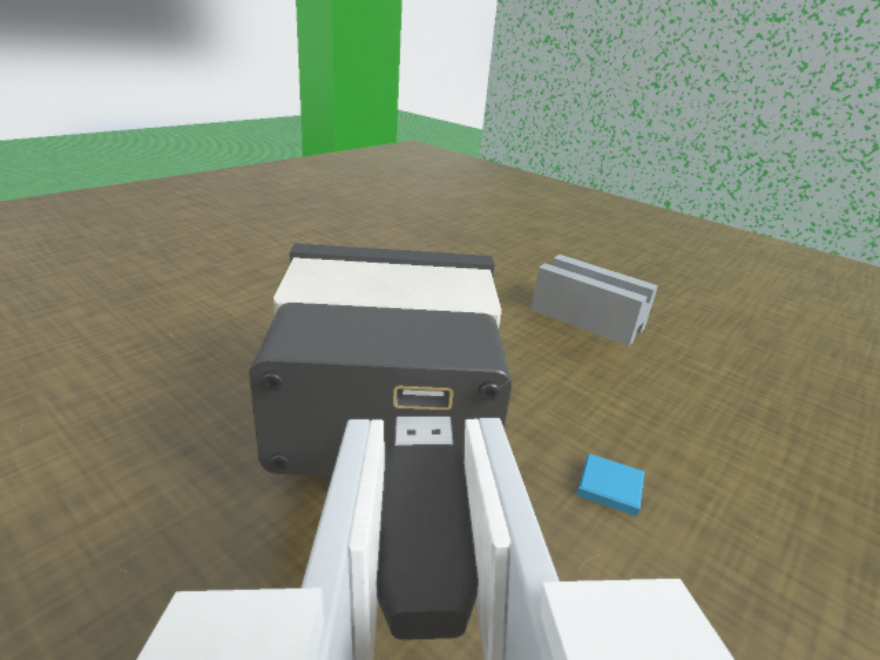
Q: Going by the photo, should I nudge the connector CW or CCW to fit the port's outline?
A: Nudge it 4° CW.
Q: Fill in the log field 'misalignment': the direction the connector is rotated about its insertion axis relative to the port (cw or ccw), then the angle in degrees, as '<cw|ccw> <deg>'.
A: ccw 4
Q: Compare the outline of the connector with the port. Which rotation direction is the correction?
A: Clockwise
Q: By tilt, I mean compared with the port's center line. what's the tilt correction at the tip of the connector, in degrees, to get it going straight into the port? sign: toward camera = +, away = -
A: +3°
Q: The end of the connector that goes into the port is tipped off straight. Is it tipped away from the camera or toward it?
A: away
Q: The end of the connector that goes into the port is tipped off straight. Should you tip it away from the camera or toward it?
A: toward
